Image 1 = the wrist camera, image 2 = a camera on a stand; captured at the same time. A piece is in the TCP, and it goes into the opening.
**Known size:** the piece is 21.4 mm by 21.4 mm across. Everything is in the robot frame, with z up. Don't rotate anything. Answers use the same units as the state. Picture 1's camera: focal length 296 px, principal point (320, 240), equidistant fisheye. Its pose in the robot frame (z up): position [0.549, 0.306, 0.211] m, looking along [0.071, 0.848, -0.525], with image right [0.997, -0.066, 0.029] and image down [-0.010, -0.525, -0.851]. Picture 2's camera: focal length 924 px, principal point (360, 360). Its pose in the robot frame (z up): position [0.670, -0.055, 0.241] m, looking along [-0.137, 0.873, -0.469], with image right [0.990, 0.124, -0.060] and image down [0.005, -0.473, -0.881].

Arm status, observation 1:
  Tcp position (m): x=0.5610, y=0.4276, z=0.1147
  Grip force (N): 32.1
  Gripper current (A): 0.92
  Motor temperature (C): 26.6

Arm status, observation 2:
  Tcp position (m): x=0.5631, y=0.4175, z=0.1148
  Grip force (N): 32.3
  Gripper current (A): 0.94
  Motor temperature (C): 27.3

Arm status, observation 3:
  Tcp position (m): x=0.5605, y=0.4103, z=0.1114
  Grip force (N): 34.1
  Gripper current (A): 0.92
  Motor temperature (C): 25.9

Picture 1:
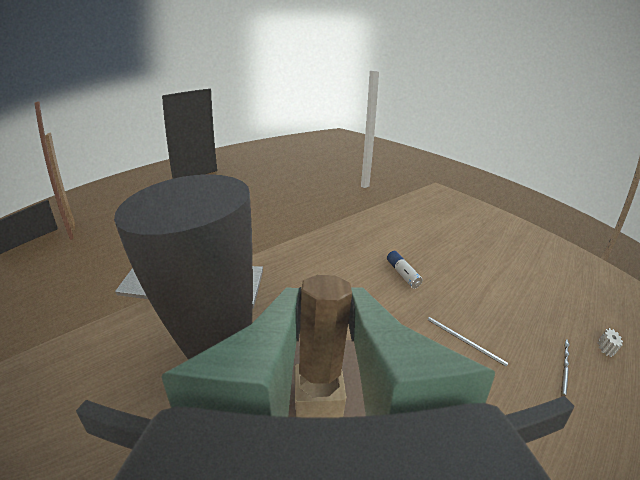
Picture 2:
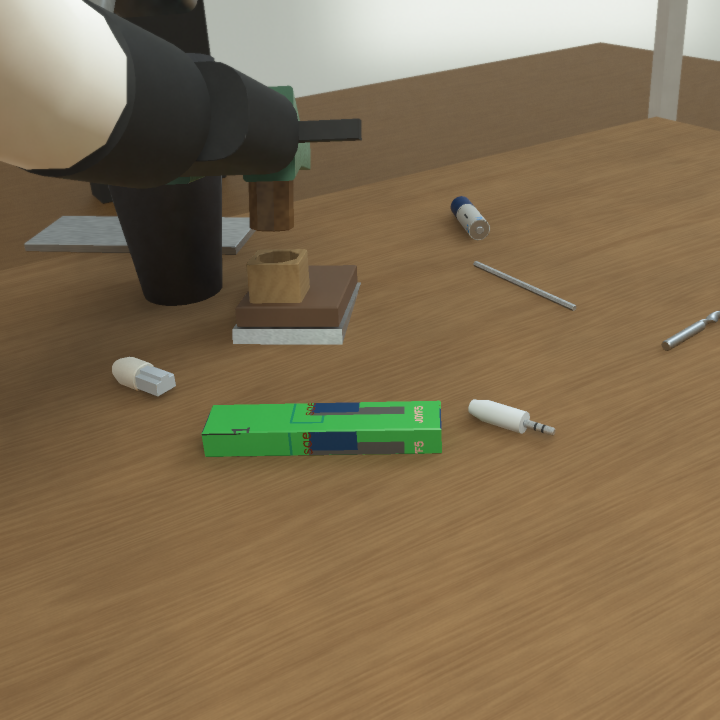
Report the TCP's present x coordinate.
0.5605

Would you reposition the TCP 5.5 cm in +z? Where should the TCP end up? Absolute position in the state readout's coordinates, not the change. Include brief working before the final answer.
Now at x=0.5605, y=0.4103, z=0.1114
Move by x=0.0000, y=0.0000, z=0.0550
x: 0.5605 + 0.0000 = 0.5605
y: 0.4103 + 0.0000 = 0.4103
z: 0.1114 + 0.0550 = 0.1664
=> x=0.5605, y=0.4103, z=0.1664
